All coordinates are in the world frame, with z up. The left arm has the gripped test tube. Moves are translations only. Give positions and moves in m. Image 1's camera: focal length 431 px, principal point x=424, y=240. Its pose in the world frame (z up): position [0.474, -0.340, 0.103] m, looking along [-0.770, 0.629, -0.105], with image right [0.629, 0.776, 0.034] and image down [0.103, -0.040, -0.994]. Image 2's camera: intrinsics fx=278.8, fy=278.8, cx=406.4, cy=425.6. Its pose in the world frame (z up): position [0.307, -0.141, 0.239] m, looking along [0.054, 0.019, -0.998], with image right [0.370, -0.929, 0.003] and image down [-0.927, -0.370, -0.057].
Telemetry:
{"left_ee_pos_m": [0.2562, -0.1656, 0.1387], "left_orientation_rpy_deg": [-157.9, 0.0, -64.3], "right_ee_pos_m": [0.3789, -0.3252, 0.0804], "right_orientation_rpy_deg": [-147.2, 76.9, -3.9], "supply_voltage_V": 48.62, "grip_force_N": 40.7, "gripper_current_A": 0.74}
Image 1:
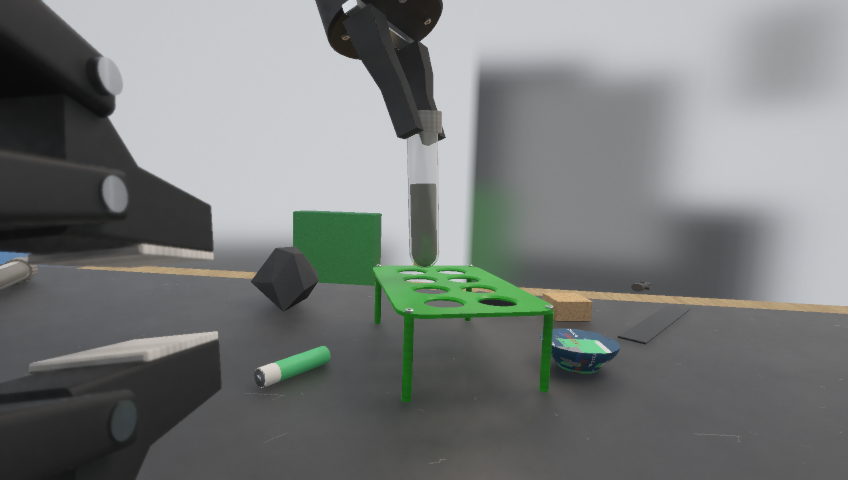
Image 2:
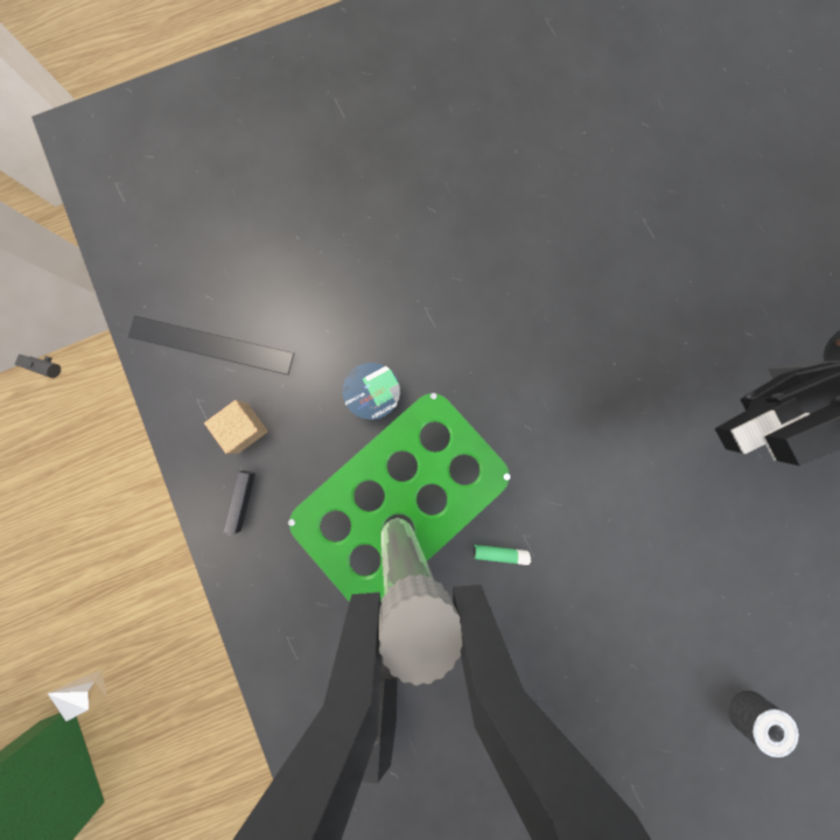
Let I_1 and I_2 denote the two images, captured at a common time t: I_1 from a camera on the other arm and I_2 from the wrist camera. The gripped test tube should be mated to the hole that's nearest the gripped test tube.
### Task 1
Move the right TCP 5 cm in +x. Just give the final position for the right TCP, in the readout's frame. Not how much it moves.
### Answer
[0.4289, -0.3252, 0.0804]
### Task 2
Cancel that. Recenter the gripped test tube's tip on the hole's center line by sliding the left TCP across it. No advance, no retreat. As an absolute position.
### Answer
[0.2547, -0.1676, 0.1387]
